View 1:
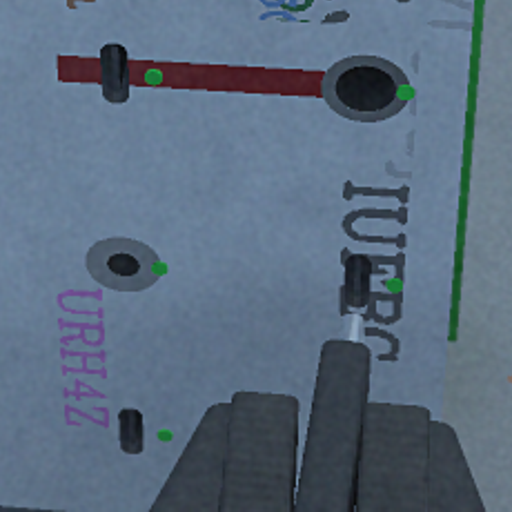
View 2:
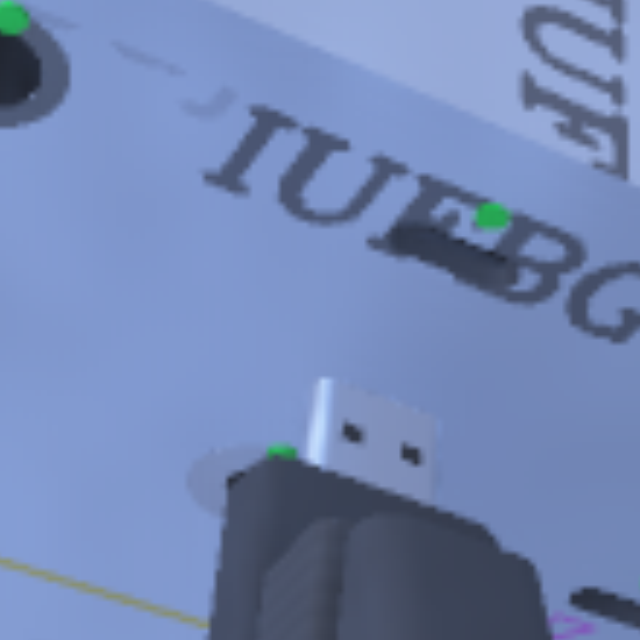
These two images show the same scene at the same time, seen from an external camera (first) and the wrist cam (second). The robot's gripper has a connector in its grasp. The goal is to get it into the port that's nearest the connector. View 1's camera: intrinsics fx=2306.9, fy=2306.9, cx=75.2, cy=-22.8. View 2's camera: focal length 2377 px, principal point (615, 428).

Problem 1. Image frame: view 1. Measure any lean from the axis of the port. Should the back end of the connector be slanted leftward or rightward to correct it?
It should be slanted rightward.

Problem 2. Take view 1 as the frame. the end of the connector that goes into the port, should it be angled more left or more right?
left

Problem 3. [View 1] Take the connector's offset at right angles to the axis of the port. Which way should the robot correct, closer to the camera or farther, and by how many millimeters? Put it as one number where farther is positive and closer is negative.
+4.7 mm
